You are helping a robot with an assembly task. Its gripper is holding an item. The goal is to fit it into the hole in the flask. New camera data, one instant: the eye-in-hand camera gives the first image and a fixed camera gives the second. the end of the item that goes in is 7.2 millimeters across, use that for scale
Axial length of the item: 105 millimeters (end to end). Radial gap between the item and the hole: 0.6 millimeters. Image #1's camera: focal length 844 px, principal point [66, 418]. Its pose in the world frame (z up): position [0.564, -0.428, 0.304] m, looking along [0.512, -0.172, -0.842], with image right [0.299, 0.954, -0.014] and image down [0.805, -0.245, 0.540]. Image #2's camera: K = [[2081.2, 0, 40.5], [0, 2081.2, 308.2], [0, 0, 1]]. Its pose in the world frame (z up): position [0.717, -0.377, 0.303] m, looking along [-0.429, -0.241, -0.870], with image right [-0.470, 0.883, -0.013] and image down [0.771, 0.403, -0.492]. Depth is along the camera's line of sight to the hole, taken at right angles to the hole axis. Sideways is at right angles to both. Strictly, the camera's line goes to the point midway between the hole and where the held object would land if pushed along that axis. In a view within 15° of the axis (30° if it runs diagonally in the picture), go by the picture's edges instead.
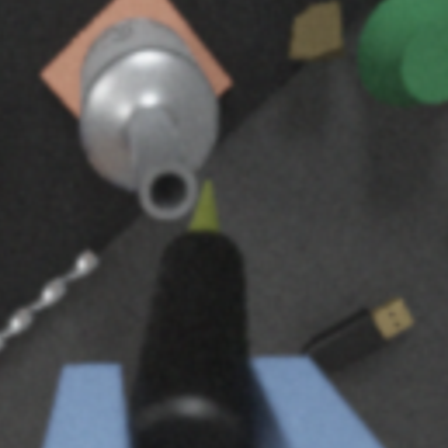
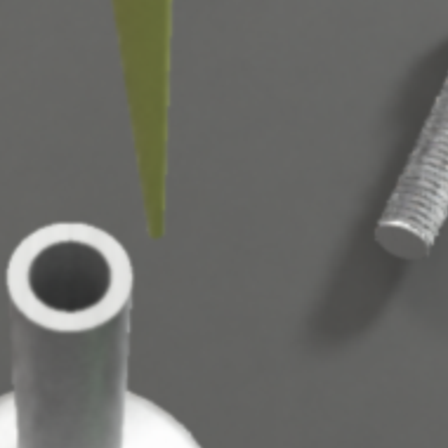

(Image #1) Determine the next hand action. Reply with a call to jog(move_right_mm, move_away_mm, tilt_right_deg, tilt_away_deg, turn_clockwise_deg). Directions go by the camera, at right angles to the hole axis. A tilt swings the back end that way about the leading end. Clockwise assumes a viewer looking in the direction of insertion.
jog(-8.1, 1.8, 7, 6, 0)
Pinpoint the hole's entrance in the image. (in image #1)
[168, 191]
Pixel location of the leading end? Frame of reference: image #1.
[208, 184]
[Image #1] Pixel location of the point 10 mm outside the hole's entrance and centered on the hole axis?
[172, 206]
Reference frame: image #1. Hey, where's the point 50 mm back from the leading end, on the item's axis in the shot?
[201, 268]
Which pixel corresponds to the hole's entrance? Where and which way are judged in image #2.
[69, 276]
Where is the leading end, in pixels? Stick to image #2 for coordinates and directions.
[156, 233]
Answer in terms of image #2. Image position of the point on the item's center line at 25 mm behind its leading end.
[144, 45]
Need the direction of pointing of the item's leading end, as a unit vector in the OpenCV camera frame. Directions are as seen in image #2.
[0.08, 0.61, 0.79]
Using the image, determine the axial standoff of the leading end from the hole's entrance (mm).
10.4 mm
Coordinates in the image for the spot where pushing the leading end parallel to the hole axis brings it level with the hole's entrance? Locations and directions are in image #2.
[152, 288]
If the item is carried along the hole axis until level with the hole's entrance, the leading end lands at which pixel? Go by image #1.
[201, 169]
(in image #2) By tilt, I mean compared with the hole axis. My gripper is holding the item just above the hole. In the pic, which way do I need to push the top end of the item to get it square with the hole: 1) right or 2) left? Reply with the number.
1
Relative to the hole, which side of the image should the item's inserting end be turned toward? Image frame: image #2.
Left
